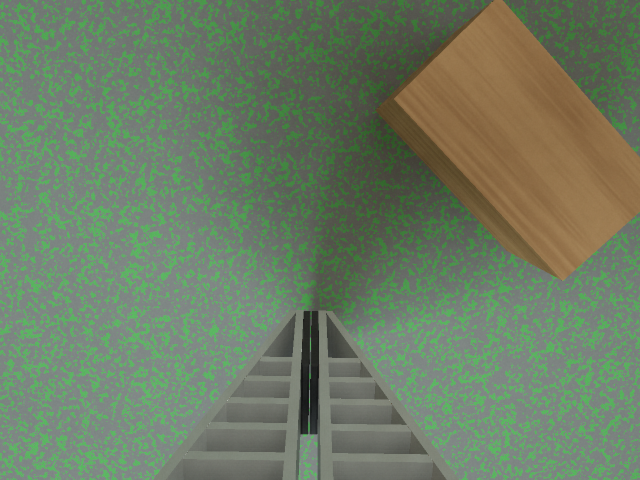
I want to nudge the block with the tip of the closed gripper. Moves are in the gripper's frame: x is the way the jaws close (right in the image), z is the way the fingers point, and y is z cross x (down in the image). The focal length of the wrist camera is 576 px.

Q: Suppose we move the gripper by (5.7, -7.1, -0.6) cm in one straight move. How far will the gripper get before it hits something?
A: About 4.5 cm

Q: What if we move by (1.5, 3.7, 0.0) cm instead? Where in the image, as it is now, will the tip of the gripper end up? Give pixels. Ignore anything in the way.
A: (362, 460)
